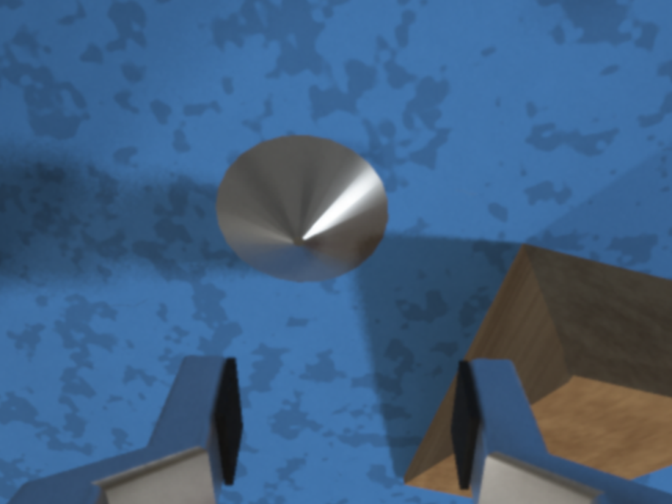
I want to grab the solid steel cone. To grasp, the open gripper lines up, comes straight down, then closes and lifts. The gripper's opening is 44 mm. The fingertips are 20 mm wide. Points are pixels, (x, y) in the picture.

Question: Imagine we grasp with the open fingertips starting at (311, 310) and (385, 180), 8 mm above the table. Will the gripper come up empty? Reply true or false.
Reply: true
